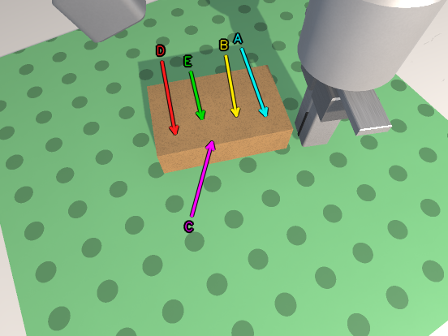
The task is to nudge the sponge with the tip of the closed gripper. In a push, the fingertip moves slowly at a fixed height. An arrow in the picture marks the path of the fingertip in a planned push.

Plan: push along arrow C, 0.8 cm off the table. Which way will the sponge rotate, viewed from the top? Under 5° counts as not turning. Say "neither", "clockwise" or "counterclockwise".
neither

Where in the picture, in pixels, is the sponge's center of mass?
(217, 117)

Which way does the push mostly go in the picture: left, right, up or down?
up
